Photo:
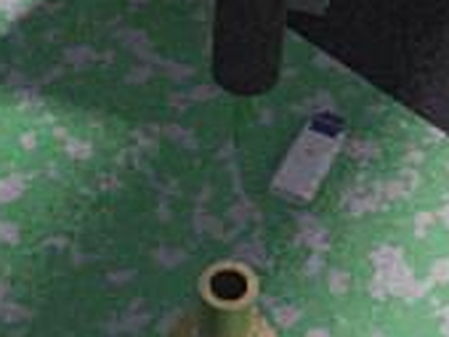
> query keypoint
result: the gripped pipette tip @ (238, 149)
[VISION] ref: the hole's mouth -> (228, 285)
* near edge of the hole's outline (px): (227, 301)
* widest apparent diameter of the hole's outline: 40 px
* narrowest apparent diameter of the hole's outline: 32 px
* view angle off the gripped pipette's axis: 45.9°
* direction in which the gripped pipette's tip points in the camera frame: [-0.05, 0.68, 0.73]
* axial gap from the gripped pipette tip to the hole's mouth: 28.2 mm
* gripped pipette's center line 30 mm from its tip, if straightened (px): (249, 27)
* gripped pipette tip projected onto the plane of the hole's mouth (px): (230, 244)
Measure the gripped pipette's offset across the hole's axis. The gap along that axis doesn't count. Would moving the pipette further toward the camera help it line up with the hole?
Yes
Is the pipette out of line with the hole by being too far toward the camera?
No
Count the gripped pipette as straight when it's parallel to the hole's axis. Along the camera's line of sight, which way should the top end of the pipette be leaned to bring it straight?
Toward the camera
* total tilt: 5.3°
